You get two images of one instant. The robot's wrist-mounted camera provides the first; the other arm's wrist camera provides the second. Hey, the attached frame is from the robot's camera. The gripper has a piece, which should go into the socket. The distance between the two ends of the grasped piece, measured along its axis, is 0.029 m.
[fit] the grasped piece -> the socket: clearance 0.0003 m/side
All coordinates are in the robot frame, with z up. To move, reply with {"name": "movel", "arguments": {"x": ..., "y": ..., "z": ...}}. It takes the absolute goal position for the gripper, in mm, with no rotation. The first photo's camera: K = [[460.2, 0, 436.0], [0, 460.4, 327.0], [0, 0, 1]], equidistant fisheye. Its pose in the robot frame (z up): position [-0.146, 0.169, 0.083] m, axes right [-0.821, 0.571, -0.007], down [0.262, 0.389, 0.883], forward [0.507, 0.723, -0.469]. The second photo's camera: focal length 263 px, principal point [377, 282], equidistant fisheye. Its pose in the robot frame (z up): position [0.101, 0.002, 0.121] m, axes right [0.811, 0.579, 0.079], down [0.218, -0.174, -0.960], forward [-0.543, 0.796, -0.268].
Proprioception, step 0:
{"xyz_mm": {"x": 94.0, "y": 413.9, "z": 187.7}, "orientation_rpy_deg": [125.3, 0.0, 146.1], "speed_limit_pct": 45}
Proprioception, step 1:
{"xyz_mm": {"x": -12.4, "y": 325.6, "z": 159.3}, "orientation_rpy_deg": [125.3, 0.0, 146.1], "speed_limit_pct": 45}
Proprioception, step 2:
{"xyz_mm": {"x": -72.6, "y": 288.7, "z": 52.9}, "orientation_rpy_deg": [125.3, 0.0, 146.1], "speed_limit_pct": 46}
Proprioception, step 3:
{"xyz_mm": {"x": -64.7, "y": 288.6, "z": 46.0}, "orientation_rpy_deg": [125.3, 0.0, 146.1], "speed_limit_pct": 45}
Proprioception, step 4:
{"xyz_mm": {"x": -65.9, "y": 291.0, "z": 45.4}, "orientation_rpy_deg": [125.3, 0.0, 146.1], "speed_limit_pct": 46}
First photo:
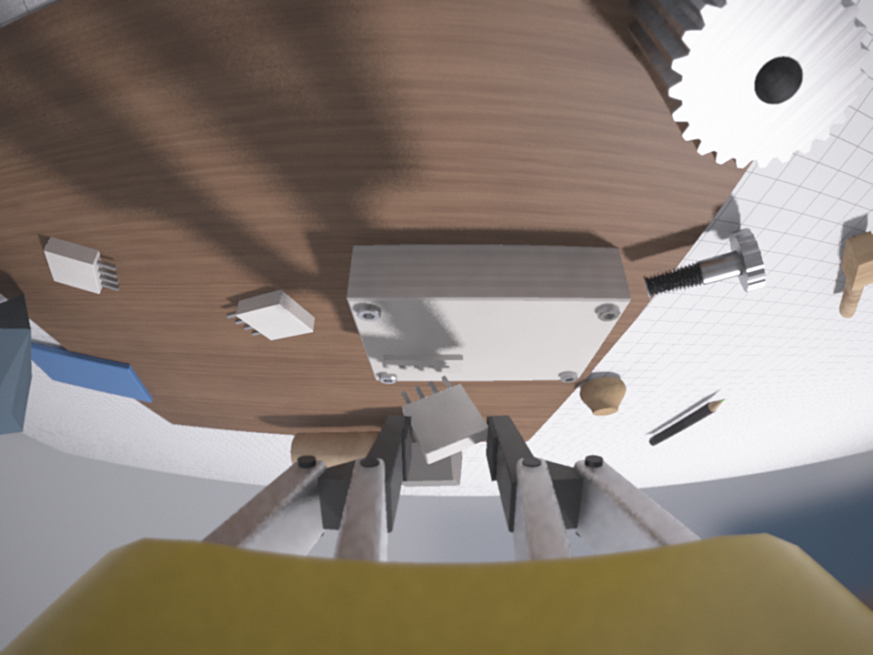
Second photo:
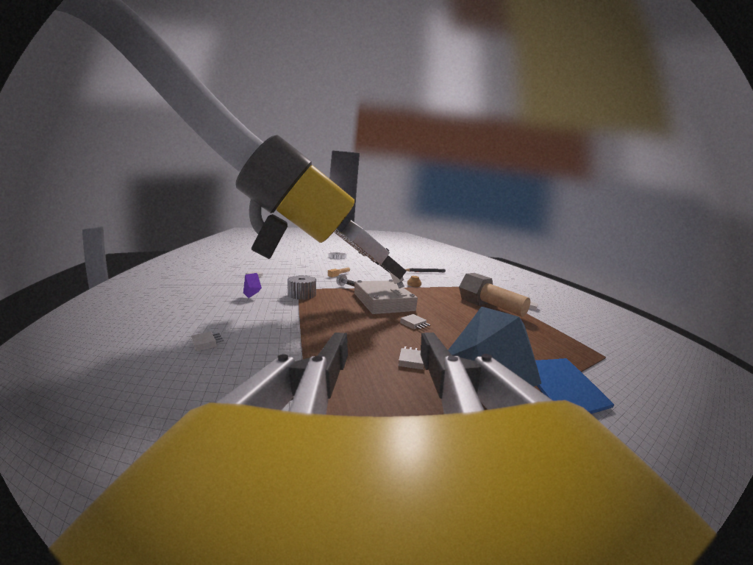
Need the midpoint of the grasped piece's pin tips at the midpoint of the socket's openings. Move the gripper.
{"name": "movel", "arguments": {"x": -68.2, "y": 287.8, "z": 40.3}}

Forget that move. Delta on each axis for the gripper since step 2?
{"x": 6.7, "y": 2.3, "z": -7.5}
